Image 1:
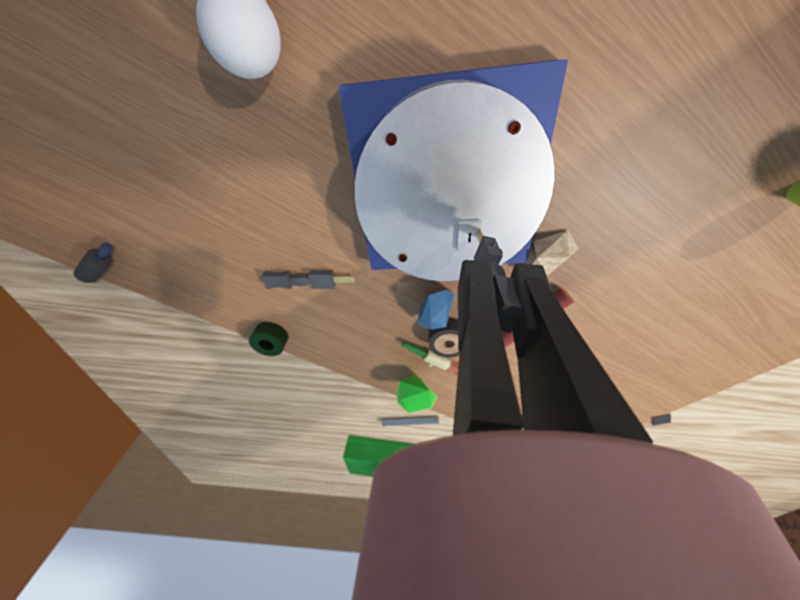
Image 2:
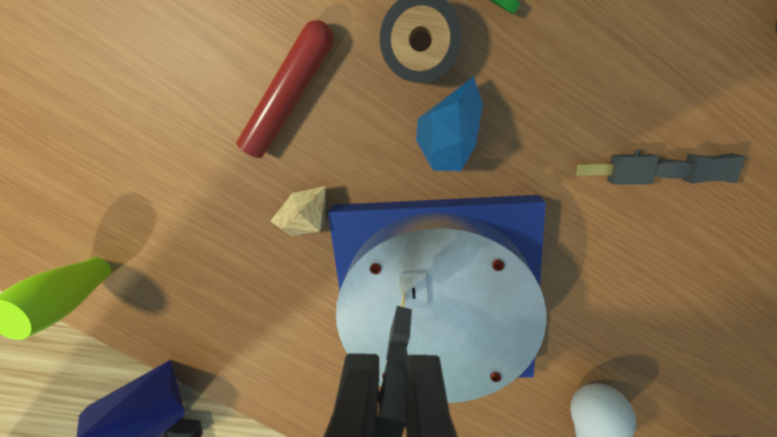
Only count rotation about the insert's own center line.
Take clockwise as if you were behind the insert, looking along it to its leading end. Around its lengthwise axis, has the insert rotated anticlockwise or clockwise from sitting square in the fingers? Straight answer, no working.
clockwise
